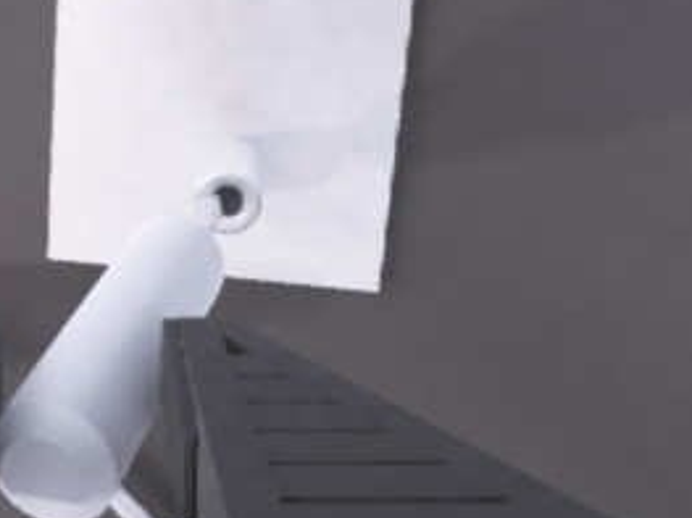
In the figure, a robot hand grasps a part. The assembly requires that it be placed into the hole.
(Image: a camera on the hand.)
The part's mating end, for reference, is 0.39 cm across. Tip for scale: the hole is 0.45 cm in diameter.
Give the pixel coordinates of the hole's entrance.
(227, 203)

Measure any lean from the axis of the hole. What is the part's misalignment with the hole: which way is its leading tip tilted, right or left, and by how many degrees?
Right, 11.3 degrees

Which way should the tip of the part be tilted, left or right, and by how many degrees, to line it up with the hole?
Left, 11.3 degrees

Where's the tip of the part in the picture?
(217, 196)

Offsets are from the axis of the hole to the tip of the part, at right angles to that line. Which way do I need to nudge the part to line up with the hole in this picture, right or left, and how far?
Right, 1.4 mm

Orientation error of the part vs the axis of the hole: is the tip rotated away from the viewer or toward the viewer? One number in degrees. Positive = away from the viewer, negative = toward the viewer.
-1.9

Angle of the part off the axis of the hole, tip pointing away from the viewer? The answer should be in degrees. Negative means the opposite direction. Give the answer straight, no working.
-1.9

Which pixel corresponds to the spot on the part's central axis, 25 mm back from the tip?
(165, 278)

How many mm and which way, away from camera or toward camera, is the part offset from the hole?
1.0 mm toward the camera.

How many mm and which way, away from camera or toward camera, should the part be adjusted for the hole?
1.0 mm away from the camera.

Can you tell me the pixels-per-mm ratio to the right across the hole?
7.8

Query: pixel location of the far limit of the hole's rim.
(226, 219)

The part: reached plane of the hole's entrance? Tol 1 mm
Yes

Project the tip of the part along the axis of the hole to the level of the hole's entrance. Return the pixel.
(217, 195)
